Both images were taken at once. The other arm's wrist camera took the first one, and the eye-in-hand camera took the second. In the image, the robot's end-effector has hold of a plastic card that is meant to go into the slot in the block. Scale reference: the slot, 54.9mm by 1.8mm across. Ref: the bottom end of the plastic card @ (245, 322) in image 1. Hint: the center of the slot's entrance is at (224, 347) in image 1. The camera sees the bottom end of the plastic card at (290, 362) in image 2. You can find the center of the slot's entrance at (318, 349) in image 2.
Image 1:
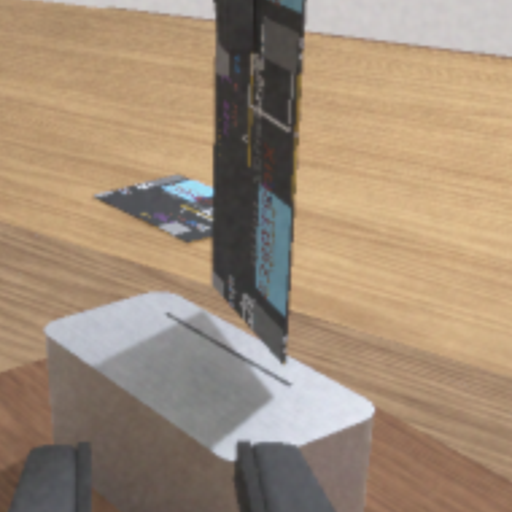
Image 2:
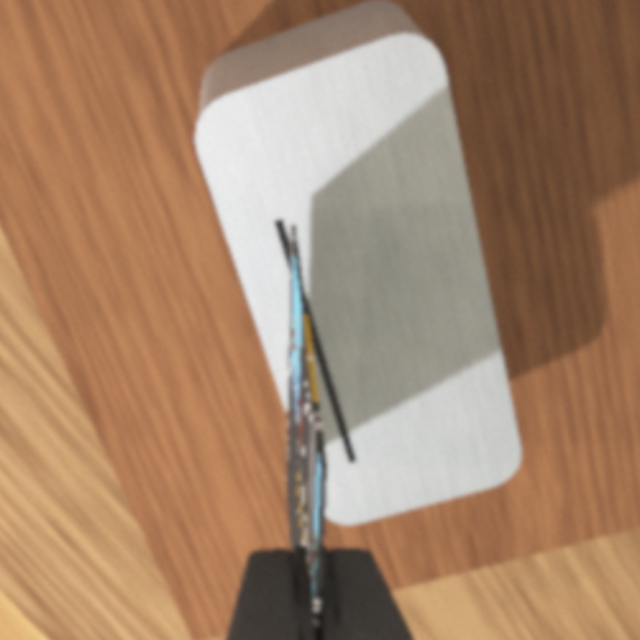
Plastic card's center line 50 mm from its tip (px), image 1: (252, 134)
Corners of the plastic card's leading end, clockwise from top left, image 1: (212, 286), (215, 286), (284, 363), (280, 363)
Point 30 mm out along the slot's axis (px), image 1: (226, 241)
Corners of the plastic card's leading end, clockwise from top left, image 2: (290, 231), (295, 231), (290, 475), (286, 475)
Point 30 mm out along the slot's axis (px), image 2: (329, 420)
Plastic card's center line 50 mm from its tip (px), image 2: (302, 499)
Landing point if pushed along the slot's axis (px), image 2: (289, 348)
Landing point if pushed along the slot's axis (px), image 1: (245, 344)
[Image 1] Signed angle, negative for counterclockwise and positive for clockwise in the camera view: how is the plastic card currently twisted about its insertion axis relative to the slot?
18°
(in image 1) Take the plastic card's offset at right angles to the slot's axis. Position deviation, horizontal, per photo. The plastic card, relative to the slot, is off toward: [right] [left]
Right
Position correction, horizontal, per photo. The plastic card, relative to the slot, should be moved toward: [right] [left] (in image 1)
Left
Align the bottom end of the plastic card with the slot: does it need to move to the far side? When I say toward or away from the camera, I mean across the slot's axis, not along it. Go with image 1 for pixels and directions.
No
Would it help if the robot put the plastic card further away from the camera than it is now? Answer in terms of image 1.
No
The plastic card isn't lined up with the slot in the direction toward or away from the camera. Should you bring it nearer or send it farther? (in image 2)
Farther
